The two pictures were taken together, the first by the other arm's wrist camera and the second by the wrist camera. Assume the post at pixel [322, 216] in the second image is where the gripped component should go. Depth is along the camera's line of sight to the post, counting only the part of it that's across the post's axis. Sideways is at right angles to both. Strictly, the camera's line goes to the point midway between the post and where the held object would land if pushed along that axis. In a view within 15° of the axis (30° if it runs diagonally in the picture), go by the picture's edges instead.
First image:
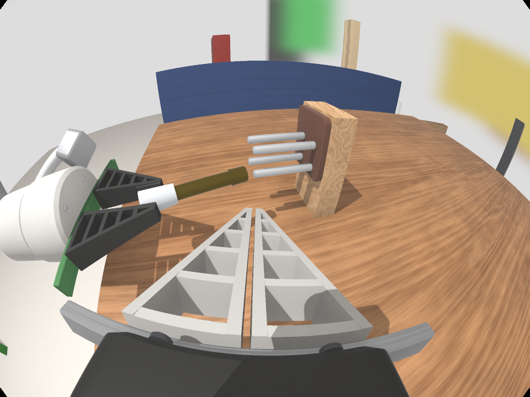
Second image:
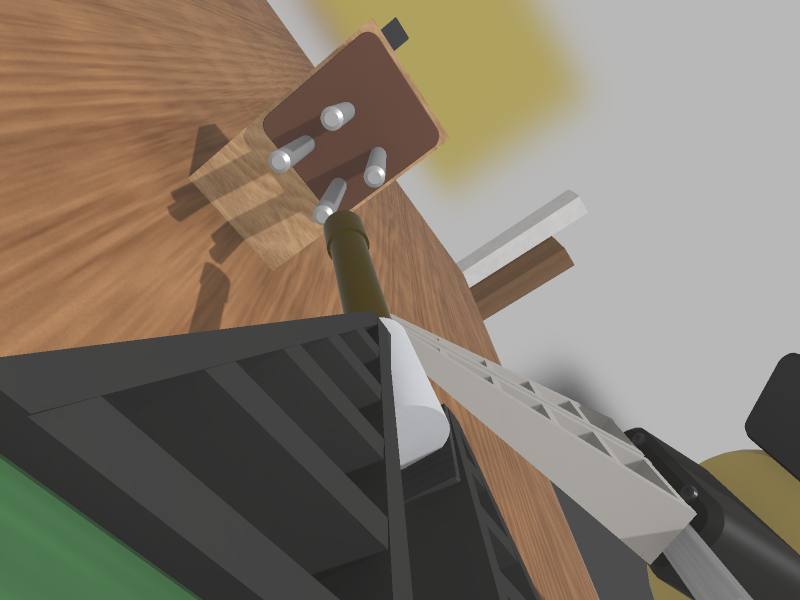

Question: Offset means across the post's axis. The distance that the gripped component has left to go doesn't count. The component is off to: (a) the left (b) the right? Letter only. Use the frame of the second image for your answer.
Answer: b
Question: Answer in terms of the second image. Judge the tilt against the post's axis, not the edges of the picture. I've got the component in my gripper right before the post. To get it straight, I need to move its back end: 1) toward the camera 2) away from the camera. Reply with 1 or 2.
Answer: 1
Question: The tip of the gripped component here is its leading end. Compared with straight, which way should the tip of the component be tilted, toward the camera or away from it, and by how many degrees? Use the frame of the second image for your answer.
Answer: Away from the camera, 6°
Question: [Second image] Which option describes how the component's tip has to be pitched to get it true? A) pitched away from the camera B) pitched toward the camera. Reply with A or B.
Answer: A
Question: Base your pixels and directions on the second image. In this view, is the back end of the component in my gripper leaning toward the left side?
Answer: No
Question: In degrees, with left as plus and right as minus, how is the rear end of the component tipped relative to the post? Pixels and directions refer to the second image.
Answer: -16°
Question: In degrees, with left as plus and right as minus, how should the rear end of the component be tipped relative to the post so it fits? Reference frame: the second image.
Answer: +16°
